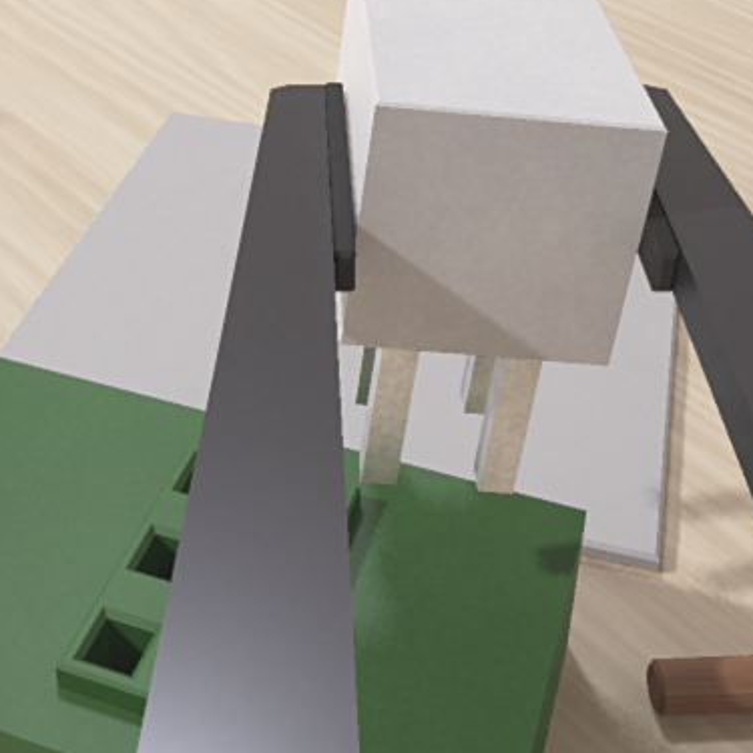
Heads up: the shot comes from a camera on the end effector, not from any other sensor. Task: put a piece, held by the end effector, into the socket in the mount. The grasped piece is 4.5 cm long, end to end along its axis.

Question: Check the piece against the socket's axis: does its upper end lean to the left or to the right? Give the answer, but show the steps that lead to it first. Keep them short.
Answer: Tip at (424, 399)
30 mm back along its center line: (467, 164)
If it were straight, that would be at (438, 171)
The difference has a component of 29.4 px to the right
At about 9.96 px/mm, that's 29.4 / 9.96 = 3.0 mm
Its upper end leans asin(3.0 / 30) = 6° that way, so its tip points to the left
=> right

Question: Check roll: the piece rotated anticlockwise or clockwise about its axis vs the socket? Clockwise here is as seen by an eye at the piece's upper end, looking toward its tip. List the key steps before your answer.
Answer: Across its tip, its midline runs from (354, 393) to (494, 404)
Matched to the socket, that would run from (357, 378) to (493, 420)
So it's rolled about 20° anticlockwise
=> anticlockwise

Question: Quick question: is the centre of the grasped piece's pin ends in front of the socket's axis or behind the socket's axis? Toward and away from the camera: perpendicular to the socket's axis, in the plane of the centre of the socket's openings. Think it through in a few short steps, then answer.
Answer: Tip at (424, 399), socket at (218, 569)
Gap along the axis ≈ 12.7 mm
Pushed straight in, it lands at (419, 483)
Its miss has a component of 91.2 px away from the viewer
Scale that way ≈ 6.93 px/mm
Offset = 91.2 / 6.93 = 13.2 mm
=> behind

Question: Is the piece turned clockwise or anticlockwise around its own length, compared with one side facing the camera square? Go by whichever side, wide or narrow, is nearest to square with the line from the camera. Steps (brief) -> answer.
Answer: Across its tip, its midline runs from (354, 393) to (494, 404)
Square to the camera, that would run from (355, 384) to (494, 414)
So it's rolled about 12° anticlockwise
=> anticlockwise

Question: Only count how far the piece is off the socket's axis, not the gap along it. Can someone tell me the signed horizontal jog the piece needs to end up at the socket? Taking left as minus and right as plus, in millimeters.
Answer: -22.0 mm

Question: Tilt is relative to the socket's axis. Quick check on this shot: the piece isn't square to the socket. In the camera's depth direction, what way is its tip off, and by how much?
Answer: Toward the camera, 3°

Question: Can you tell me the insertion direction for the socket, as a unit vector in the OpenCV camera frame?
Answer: [0.00, 0.88, 0.48]

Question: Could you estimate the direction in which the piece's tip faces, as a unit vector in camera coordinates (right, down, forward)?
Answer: [-0.10, 0.90, 0.43]

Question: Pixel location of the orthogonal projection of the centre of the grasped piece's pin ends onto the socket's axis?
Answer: (216, 482)
